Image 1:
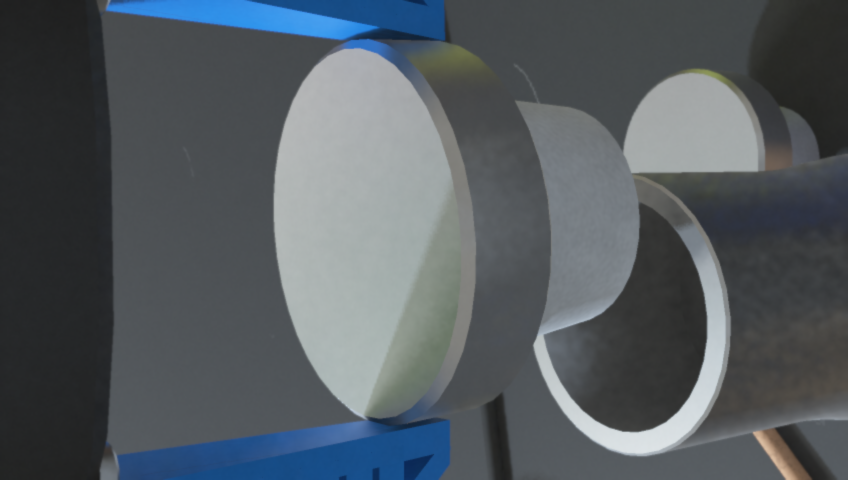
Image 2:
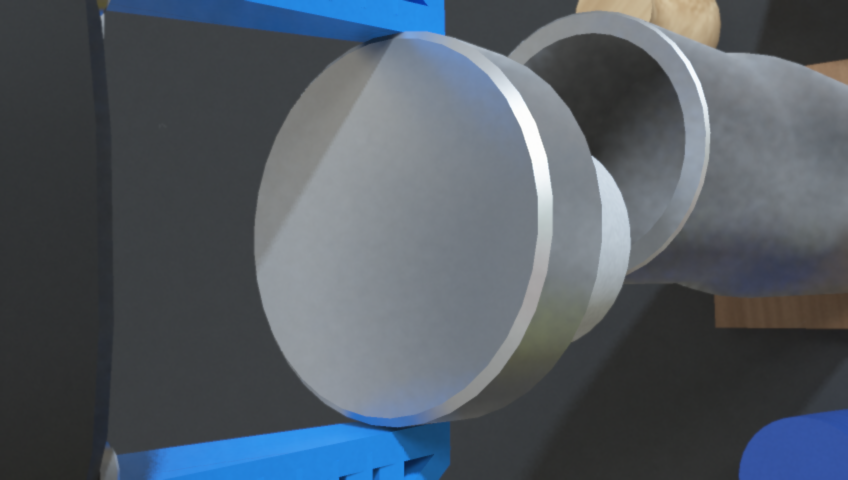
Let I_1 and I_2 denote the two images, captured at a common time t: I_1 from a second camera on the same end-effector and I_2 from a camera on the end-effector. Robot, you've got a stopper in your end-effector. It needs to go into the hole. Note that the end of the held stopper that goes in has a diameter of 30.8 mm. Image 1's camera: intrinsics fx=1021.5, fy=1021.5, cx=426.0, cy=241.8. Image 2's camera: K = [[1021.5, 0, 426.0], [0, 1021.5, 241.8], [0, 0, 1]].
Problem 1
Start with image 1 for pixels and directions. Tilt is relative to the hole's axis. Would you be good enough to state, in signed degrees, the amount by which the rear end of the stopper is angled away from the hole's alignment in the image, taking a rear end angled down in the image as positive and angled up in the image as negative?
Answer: +2°

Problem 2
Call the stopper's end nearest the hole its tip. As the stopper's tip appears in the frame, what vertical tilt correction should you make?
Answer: Tip tilted down

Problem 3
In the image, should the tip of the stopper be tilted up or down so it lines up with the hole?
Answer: down

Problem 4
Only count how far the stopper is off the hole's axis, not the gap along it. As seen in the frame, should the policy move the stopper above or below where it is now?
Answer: Below

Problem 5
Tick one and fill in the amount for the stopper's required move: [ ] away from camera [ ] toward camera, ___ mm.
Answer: Away from camera, 2 mm

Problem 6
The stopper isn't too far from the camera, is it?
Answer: No, it isn't.
